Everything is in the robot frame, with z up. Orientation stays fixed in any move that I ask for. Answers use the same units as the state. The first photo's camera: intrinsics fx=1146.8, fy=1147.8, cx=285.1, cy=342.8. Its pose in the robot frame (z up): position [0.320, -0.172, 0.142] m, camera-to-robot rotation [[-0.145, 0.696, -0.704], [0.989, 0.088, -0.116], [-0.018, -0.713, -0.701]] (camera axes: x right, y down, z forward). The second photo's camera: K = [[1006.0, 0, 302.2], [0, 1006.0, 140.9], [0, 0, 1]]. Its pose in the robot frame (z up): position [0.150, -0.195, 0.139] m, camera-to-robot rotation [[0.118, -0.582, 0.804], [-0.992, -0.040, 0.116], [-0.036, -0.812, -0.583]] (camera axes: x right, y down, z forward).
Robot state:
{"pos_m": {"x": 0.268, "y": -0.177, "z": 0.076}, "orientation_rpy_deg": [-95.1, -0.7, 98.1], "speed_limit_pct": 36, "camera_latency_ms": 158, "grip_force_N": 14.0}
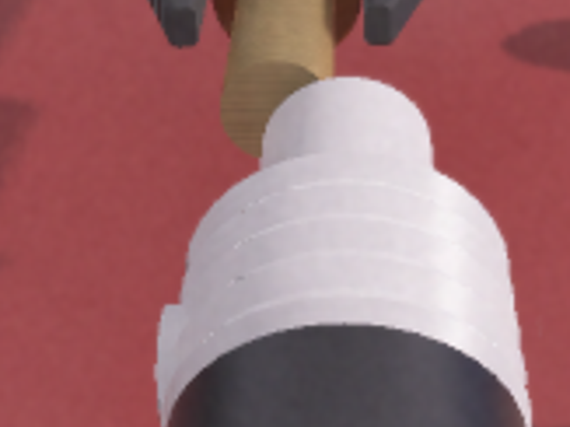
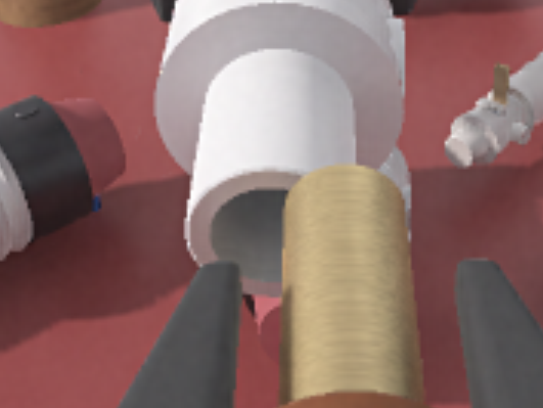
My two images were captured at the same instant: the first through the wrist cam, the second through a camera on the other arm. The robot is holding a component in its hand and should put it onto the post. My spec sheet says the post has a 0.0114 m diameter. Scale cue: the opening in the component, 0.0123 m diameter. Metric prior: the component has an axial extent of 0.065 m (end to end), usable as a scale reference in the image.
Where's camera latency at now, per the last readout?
158 ms
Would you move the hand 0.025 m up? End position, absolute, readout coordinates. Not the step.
{"x": 0.268, "y": -0.177, "z": 0.101}
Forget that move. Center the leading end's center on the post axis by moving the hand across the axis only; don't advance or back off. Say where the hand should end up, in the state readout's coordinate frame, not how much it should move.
{"x": 0.269, "y": -0.184, "z": 0.080}
